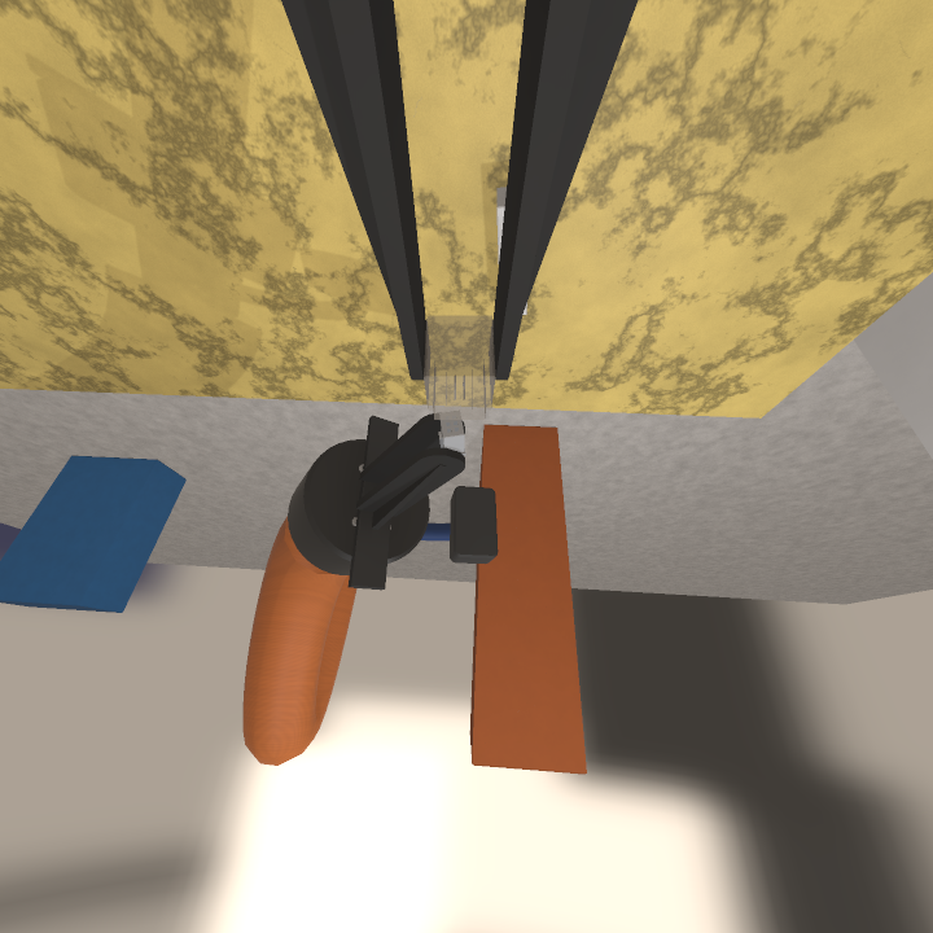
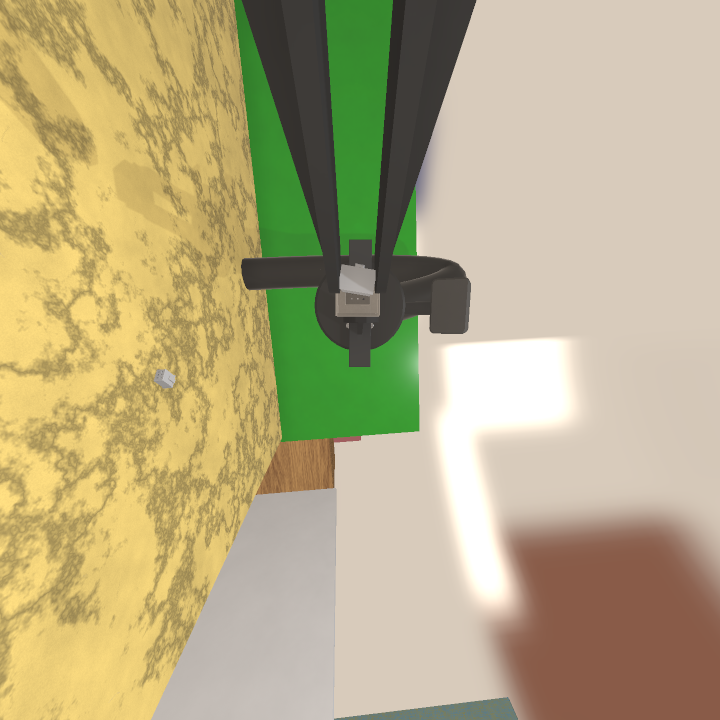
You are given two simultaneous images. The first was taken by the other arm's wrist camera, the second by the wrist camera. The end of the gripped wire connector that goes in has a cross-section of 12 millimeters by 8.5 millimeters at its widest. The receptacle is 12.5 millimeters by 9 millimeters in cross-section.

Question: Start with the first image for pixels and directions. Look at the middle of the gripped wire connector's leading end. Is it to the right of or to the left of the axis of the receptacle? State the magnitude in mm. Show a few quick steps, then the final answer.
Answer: Leading end at (451, 423), receptacle at (459, 394)
Gap along the axis ≈ 18.9 mm
Pushed straight in, it lands at (450, 394)
Its miss has a component of 8.9 px left
Scale that way ≈ 2.83 px/mm
Offset = 8.9 / 2.83 = 3.1 mm
Answer: 3.1 mm left
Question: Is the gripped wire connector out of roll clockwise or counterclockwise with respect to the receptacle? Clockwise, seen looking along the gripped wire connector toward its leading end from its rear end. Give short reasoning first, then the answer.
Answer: Across its leading end, its midline runs from (441, 425) to (462, 422)
Matched to the receptacle, that would run from (441, 423) to (462, 423)
So it's rolled about 9° clockwise
Answer: clockwise
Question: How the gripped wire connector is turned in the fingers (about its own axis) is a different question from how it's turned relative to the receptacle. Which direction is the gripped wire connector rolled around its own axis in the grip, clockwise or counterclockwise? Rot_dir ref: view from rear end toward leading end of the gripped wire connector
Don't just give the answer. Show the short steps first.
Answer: Across its leading end, its midline runs from (441, 425) to (462, 422)
Square in the fingers, that would run from (441, 423) to (462, 423)
So it's rolled about 9° clockwise
Answer: clockwise
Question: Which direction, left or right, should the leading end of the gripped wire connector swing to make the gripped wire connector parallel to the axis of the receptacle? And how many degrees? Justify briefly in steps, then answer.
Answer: Leading end at (451, 423)
10 mm back along its center line: (452, 436)
If it were straight, that would be at (452, 436)
The difference has a component of 0.4 px right
At about 2.34 px/mm, that's 0.4 / 2.34 = 0.2 mm
Its rear end leans asin(0.2 / 10) = 1° that way, so its leading end points left
Answer: 1° right
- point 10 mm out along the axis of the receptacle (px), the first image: (459, 411)
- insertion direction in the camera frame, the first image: [0.00, -0.42, -0.91]
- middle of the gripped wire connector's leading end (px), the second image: (357, 284)
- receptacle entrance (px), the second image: (357, 295)
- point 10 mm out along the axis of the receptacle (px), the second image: (357, 293)
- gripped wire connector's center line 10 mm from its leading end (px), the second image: (357, 281)
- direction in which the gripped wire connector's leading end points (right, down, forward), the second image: [0.01, -0.18, 0.98]
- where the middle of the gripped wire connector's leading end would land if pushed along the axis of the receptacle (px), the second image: (357, 289)
